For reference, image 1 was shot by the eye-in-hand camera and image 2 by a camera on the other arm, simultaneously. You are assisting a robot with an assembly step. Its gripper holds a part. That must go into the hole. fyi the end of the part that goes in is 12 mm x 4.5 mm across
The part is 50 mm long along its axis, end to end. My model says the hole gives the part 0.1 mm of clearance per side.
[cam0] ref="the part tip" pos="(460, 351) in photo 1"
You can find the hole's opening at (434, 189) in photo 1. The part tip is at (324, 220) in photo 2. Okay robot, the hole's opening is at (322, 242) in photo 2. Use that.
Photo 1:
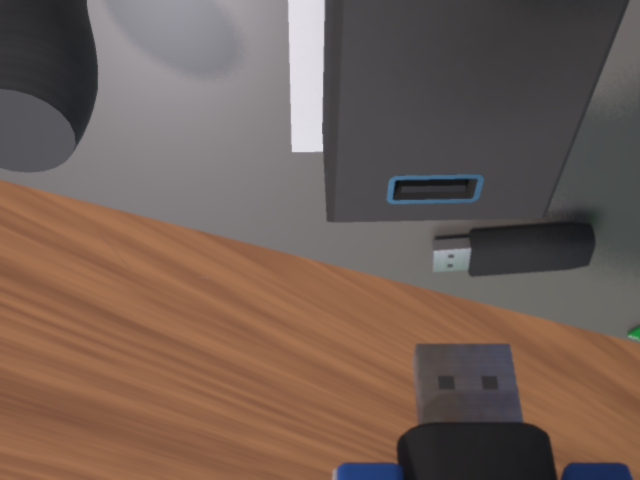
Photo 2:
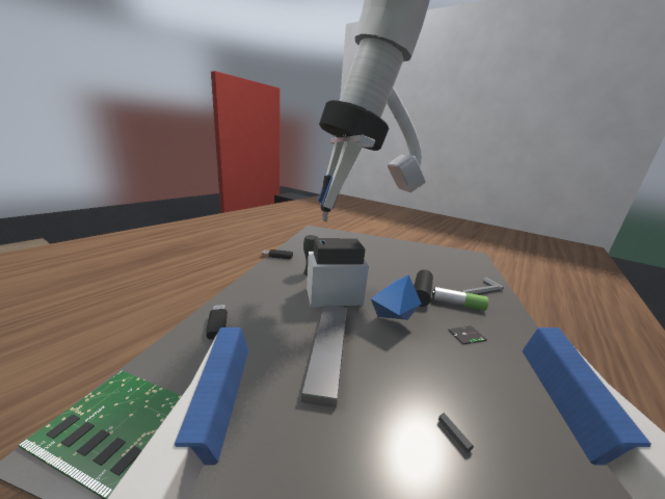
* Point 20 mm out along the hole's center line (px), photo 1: (452, 304)
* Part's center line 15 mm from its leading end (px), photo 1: (474, 463)
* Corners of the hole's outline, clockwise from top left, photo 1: (395, 179), (478, 178), (472, 198), (392, 200)
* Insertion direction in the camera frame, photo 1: [-0.04, -0.81, 0.59]
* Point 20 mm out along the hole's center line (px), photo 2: (324, 226)
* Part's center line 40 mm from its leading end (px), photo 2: (328, 185)
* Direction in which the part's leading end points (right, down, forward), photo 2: [-0.11, 0.94, 0.33]
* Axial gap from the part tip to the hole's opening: 27.1 mm
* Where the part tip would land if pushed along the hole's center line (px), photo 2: (323, 242)
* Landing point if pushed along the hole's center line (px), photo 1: (434, 189)

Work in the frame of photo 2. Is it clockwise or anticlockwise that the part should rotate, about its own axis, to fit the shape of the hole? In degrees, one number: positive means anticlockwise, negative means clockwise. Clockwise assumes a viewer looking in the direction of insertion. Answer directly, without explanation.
-1

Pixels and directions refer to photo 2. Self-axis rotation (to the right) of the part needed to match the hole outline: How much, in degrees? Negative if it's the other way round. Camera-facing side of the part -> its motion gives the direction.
-1

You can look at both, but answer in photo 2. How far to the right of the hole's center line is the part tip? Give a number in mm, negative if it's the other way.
0.0

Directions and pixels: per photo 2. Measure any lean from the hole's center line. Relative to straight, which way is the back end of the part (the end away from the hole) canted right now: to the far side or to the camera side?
Far side

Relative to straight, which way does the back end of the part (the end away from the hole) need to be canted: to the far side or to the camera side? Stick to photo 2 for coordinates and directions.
Camera side

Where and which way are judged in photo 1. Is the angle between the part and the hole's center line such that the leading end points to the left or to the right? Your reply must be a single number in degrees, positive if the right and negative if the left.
1
